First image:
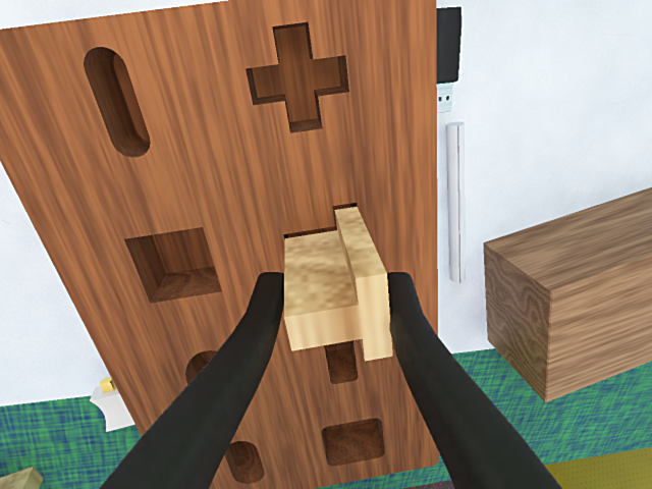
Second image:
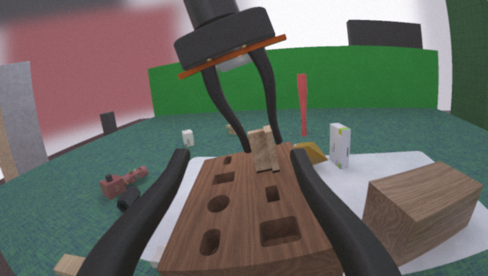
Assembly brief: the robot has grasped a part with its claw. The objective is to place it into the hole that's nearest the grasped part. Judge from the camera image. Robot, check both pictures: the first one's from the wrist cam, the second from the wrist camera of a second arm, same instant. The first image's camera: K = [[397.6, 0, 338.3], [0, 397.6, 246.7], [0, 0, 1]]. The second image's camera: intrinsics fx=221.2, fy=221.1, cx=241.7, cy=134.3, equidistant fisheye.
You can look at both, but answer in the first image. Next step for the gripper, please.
It's lined up and straight, so slide it straight in.
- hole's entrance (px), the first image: [323, 243]
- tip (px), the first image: [324, 246]
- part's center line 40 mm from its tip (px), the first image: [338, 320]
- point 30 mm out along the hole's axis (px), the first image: [332, 291]
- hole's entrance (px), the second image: [267, 169]
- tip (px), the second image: [267, 167]
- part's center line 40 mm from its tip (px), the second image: [259, 132]
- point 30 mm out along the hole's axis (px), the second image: [262, 143]
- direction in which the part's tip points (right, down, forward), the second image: [0.23, 0.94, 0.27]
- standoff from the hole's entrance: 2.6 mm
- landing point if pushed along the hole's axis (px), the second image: [267, 169]
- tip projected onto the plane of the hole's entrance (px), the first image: [323, 243]
